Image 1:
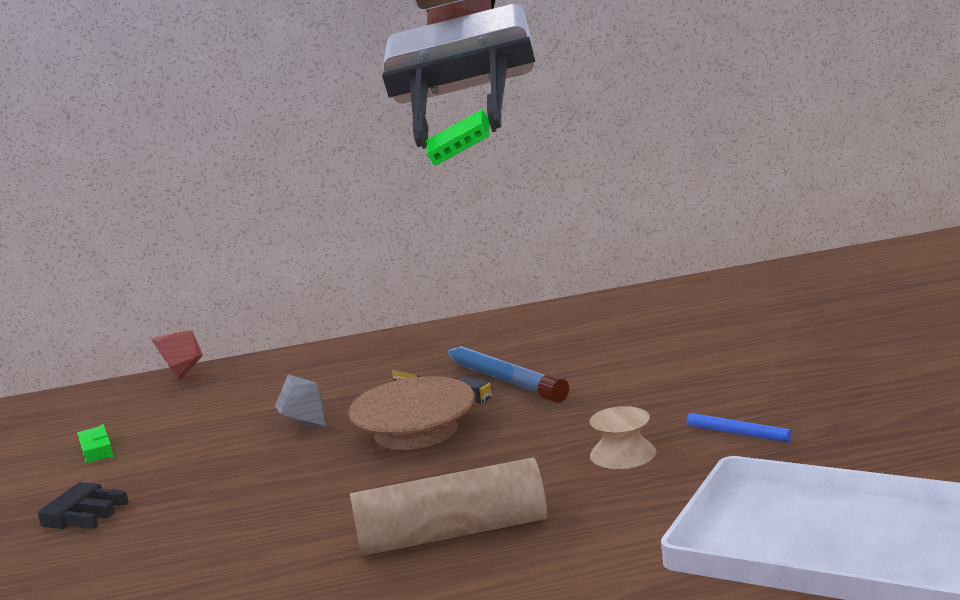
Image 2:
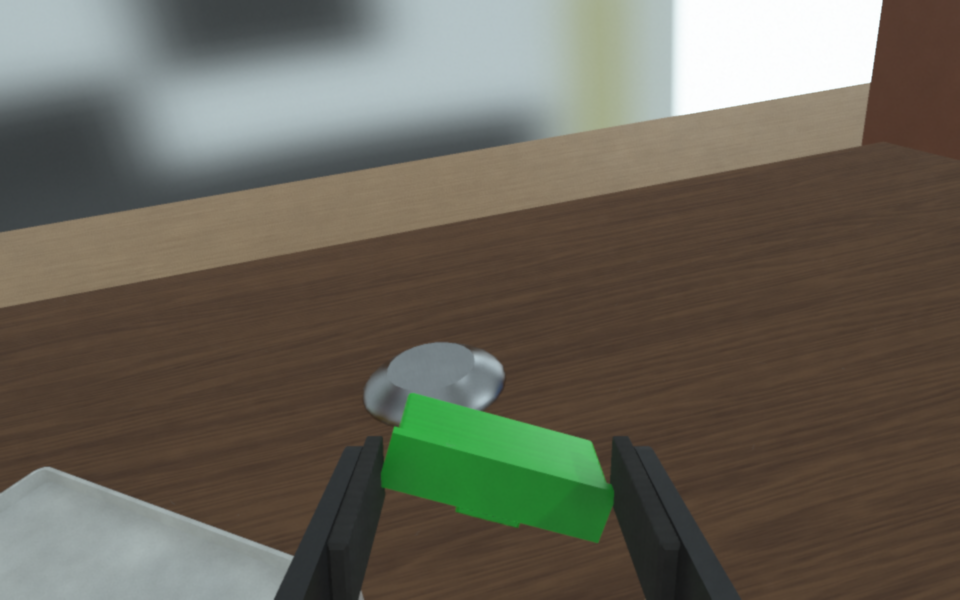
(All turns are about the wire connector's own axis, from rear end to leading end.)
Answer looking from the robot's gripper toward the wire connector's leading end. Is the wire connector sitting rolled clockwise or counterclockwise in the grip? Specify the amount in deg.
16 deg clockwise

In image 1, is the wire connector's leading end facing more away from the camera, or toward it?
Toward
